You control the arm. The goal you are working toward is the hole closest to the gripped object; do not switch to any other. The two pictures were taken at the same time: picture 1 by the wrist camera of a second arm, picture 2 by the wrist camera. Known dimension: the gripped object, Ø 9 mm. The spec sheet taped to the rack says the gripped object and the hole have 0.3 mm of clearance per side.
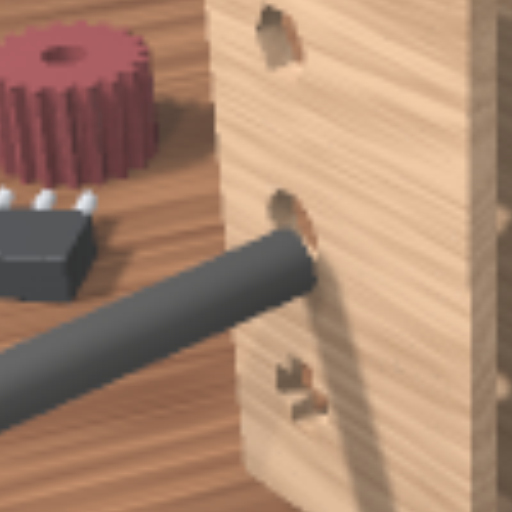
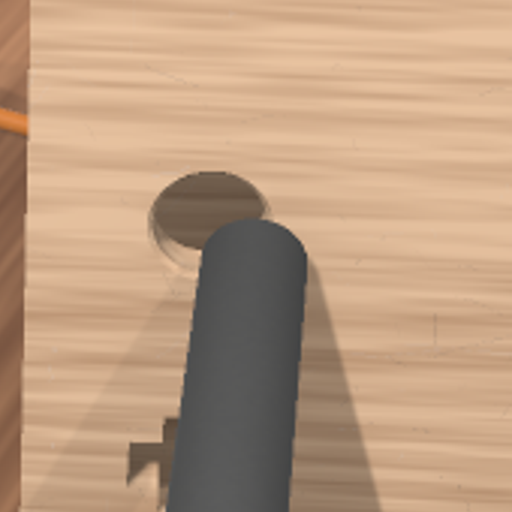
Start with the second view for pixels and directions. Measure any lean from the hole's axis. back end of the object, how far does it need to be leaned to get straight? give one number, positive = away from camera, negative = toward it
-4°

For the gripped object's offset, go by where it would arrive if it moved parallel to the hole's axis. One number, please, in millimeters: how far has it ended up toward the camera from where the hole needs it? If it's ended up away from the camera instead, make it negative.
-2.4 mm

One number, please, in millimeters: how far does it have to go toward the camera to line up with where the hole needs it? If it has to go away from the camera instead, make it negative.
+2.4 mm

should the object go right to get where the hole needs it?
no

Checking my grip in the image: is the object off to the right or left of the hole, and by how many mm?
Right, 3.5 mm

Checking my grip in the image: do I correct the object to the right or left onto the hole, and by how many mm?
Left, 3.5 mm

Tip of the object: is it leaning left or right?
Right.

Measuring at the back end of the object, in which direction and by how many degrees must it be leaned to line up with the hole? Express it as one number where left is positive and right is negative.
-6°
